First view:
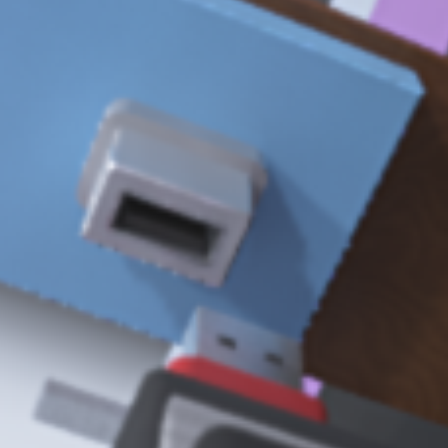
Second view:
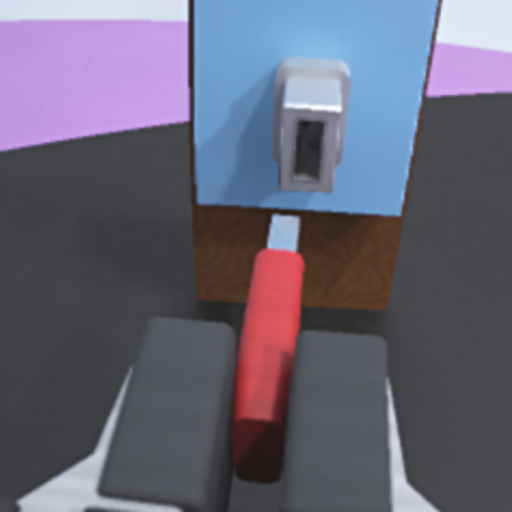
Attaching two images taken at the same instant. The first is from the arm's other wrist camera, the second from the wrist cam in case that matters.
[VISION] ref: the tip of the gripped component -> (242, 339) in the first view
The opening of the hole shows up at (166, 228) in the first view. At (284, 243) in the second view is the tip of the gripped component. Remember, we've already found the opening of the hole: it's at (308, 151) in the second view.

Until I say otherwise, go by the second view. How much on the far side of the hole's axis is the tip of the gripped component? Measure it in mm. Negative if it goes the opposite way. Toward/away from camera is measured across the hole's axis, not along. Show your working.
The second view: tip at (284, 243), hole at (308, 151)
The first view: tip at (242, 339), hole at (166, 228)
Let g be the gap along the axis, d the offset away from the second view's camera, and s the offset to the right in the second view
s ≈ -3.3 mm
In the second view it looks 15.9 mm out along the axis: 0.49 g + 0.87 d + 0.02 s = 15.9
In the first view it looks 9.5 mm across the axis (right is positive): 0.97 d + 0.25 s = 9.5
Solving: g = 13.7 mm, d = 10.6 mm
Final answer: 10.6
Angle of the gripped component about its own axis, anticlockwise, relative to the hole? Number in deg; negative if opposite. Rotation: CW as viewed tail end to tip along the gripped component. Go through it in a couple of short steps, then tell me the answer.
Across its tip, its midline runs from (271, 242) to (297, 245)
Matched to the hole, that would run from (271, 242) to (297, 245)
So it's rolled about 0°
Final answer: 0
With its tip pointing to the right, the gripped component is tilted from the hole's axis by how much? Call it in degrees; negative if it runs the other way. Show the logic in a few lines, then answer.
Tip at (284, 243)
30 mm back along its center line: (267, 375)
If it were straight, that would be at (276, 375)
The difference has a component of 9.7 px to the left
At about 7.25 px/mm, that's 9.7 / 7.25 = 1.3 mm
Its tail end leans asin(1.3 / 30) = 2° that way, so its tip points to the right
Final answer: 2
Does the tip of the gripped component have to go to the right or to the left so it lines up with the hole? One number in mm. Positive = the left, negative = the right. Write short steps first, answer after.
Tip at (284, 243), hole at (308, 151)
Gap along the axis ≈ 13.9 mm
Pushed straight in, it lands at (288, 199)
Its miss has a component of 17.8 px to the left
Scale that way ≈ 5.44 px/mm
Offset = 17.8 / 5.44 = 3.3 mm
Final answer: -3.3
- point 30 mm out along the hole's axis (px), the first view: (151, 357)
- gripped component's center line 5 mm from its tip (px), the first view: (242, 364)
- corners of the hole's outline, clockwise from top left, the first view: (123, 191), (223, 228), (207, 263), (109, 227)
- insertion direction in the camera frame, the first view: [-0.01, -0.48, 0.88]
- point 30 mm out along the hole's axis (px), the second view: (305, 253)
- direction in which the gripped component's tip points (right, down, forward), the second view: [0.00, -0.64, 0.77]
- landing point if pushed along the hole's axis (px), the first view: (241, 282)
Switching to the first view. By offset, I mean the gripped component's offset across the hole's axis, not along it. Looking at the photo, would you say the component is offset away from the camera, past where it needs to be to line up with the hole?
Yes
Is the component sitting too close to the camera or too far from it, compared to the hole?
Too far
